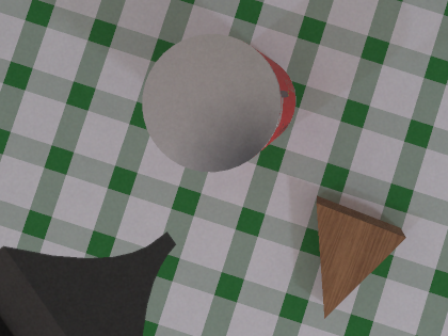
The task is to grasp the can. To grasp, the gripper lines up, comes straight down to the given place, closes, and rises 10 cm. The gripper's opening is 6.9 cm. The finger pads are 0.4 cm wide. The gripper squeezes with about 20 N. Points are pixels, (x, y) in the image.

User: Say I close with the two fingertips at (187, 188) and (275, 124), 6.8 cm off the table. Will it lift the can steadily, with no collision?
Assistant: No
